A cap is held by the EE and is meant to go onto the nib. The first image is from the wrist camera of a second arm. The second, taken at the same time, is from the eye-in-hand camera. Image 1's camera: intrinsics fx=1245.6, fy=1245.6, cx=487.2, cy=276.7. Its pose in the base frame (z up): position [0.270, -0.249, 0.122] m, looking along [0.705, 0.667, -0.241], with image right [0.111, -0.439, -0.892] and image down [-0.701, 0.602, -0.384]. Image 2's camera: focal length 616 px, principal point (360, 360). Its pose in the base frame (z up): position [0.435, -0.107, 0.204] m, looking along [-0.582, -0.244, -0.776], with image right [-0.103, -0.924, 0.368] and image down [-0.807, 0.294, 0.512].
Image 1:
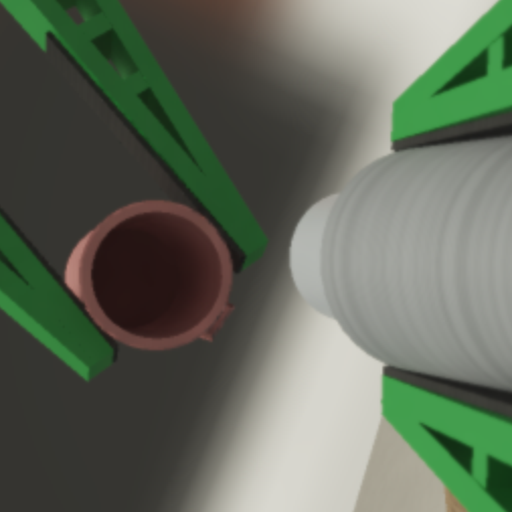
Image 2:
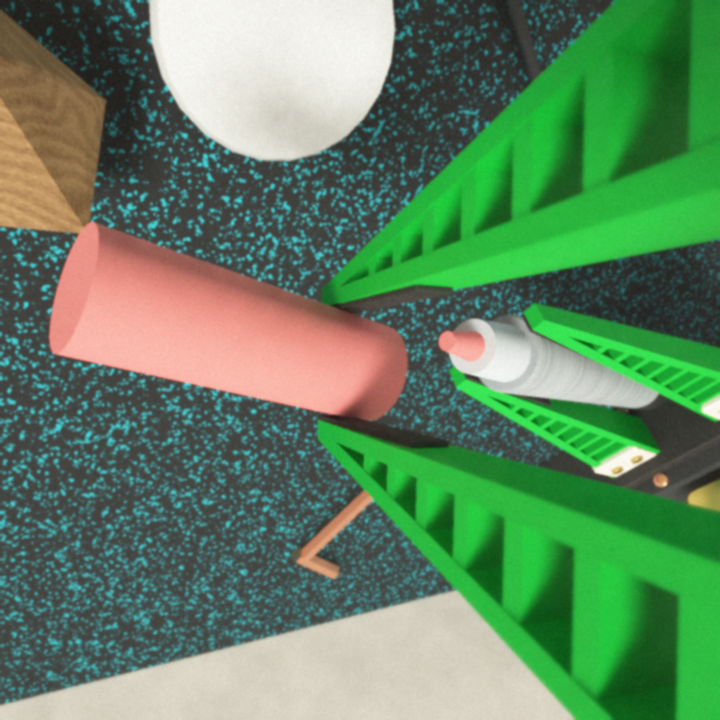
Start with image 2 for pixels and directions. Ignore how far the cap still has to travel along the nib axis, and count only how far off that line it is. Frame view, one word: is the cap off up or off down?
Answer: down

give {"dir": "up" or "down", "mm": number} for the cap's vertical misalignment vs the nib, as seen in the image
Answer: {"dir": "down", "mm": 9}

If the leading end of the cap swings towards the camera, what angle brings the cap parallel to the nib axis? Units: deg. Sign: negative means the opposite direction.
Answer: -8

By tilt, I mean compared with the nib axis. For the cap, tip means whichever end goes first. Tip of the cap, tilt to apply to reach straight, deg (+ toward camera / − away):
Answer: -8°

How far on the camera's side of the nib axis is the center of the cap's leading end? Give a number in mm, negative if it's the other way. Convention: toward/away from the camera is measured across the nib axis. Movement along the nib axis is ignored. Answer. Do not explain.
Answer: 4

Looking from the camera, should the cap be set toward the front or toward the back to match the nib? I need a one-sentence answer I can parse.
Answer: It should be set toward the back.

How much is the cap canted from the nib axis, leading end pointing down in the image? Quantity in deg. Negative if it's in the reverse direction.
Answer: 6

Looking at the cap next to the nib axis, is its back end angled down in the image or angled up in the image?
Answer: up

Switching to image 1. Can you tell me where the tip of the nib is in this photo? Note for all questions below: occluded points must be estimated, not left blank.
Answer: (312, 255)

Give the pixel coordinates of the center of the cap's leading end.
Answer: (157, 275)

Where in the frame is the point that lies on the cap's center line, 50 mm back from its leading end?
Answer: (125, 278)

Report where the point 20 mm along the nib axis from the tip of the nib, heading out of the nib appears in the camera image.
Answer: (245, 252)

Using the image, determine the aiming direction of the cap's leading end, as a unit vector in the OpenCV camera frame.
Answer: [0.35, -0.01, -0.94]

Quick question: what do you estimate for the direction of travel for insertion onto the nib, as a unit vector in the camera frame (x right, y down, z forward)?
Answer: [0.51, 0.03, -0.86]

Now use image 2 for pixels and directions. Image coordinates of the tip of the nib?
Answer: (446, 341)

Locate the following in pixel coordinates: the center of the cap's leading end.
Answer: (374, 373)

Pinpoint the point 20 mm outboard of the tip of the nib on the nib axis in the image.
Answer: (385, 328)

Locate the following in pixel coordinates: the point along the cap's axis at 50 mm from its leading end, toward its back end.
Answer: (87, 291)

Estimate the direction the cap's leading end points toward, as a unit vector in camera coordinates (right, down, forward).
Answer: [0.76, 0.22, 0.61]

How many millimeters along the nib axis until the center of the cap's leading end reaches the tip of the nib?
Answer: 25 mm

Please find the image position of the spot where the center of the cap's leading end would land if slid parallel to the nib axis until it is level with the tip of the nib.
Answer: (454, 383)

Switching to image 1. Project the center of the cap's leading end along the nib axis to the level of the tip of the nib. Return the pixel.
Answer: (228, 282)

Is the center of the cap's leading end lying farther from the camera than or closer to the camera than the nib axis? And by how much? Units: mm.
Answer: closer, 9 mm

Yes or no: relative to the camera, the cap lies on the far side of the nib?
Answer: No
